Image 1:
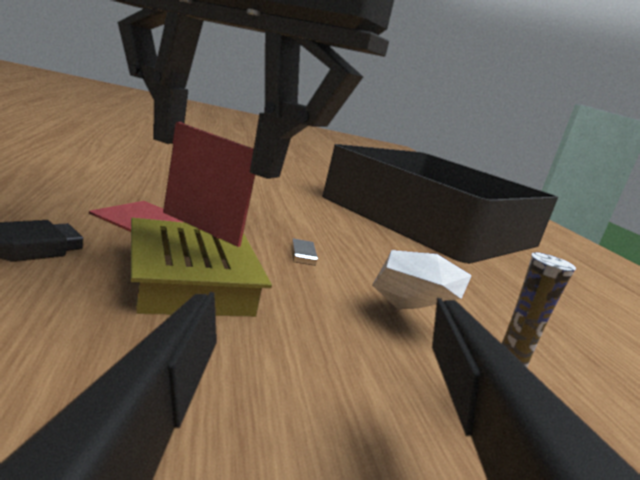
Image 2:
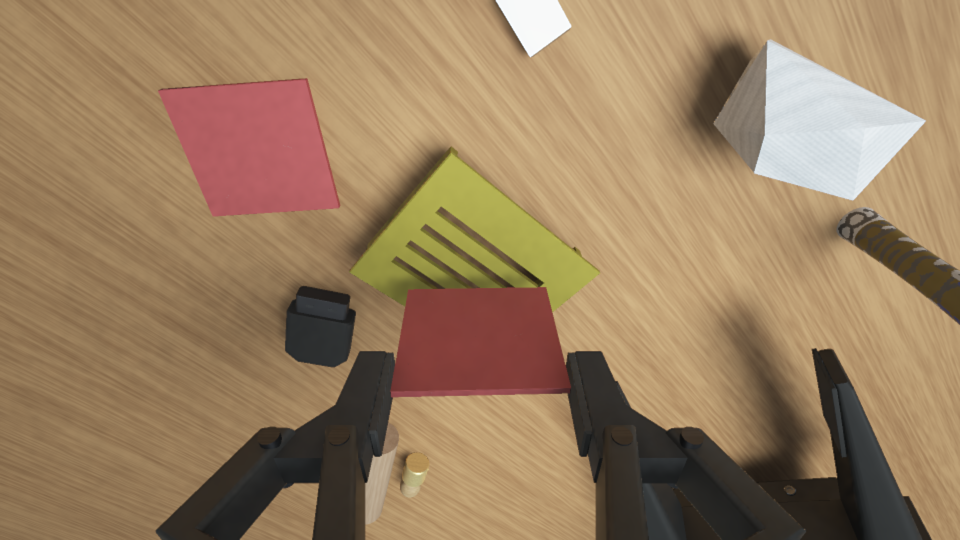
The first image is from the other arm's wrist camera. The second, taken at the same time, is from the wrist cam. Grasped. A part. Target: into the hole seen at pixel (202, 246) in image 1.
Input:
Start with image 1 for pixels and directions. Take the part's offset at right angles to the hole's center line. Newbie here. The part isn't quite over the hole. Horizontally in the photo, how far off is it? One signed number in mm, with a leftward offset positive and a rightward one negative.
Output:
+2.2 mm
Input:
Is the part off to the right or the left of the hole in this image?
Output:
The left
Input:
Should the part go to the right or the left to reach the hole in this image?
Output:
The right
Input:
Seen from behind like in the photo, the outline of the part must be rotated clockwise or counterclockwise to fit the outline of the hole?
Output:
clockwise
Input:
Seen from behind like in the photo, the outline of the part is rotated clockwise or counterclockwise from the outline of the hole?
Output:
counterclockwise
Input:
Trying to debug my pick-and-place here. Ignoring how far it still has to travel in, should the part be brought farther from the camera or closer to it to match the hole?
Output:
Farther
